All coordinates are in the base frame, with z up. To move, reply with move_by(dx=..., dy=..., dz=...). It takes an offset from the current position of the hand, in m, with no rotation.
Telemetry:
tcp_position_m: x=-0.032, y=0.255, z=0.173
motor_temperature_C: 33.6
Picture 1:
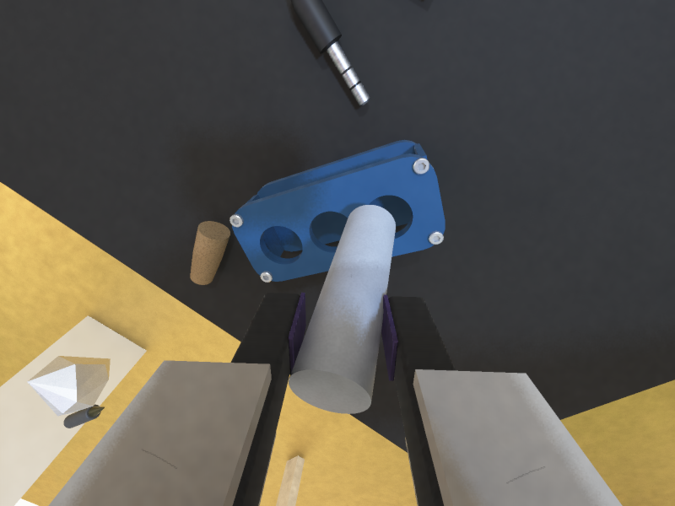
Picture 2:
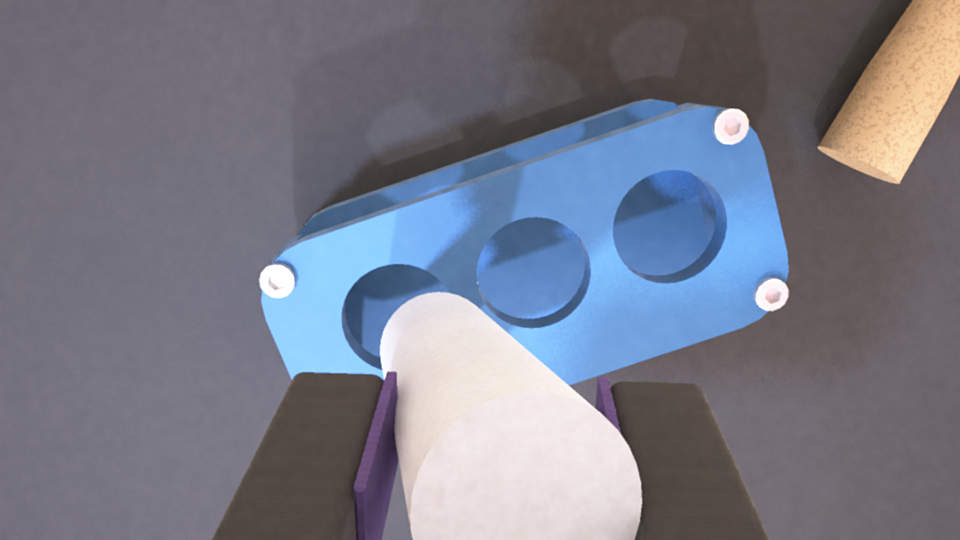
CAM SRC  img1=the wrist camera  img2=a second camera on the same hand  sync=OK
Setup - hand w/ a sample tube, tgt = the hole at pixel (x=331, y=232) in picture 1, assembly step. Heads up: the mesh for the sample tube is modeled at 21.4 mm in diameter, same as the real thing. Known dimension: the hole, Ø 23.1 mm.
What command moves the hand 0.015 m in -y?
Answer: move_by(dx=0.000, dy=-0.015, dz=0.000)
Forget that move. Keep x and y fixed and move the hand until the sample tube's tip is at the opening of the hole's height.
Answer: move_by(dx=0.000, dy=0.000, dz=-0.012)
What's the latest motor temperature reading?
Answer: 33.6 C
